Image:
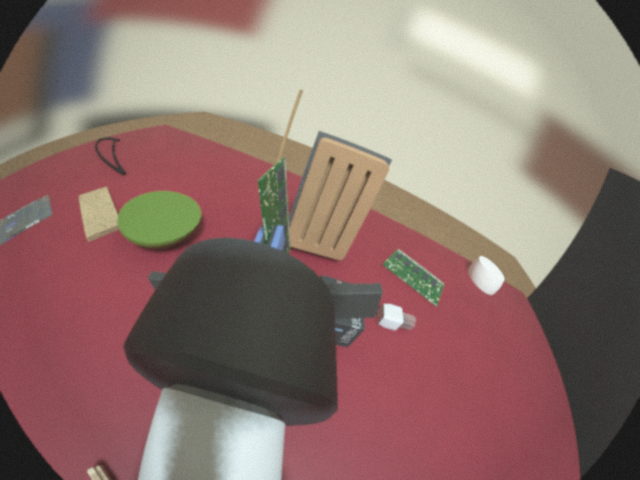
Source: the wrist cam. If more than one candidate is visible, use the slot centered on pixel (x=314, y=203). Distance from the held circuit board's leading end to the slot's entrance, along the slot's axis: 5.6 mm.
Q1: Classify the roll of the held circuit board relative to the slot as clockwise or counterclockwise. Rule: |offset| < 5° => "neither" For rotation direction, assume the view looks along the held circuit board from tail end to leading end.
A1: counterclockwise
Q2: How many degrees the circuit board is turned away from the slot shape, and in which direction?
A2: 19° counterclockwise
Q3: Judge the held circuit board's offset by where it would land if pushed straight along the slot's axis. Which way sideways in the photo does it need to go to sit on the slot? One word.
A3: right
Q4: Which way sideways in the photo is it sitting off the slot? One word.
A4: left
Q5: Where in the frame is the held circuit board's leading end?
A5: [287, 206]
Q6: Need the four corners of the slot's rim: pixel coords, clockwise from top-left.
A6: [330, 156], [335, 157], [302, 242], [298, 241]
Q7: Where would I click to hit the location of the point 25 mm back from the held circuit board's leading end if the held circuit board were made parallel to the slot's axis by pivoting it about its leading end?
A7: [282, 222]
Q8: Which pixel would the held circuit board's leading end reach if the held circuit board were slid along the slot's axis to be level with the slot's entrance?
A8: [287, 203]
